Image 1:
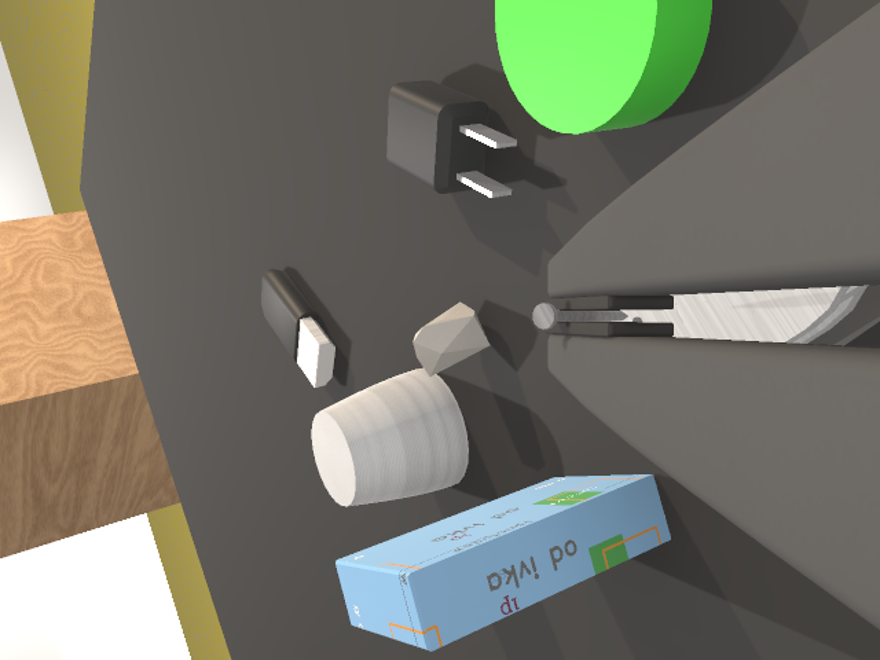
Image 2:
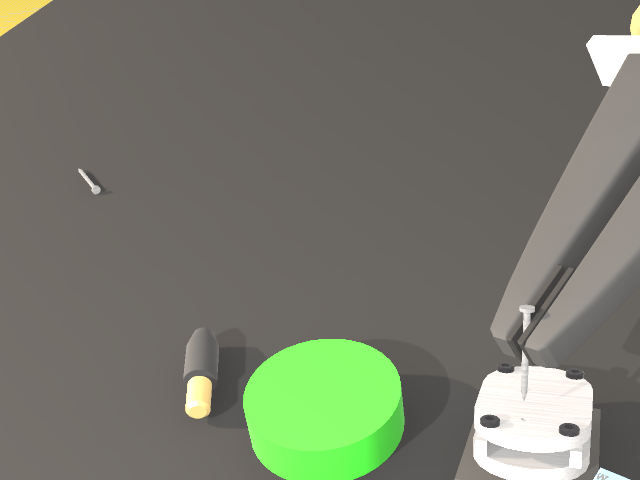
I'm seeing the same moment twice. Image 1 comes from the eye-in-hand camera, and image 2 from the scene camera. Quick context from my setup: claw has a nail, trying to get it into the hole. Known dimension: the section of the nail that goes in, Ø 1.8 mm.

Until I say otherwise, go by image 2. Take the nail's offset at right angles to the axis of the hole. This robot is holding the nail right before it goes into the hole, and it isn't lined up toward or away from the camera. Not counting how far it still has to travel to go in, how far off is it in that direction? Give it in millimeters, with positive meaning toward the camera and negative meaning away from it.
-1.3 mm

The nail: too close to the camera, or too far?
Too far

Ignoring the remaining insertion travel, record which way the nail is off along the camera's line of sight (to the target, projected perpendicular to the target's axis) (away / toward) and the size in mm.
Away, 1.3 mm
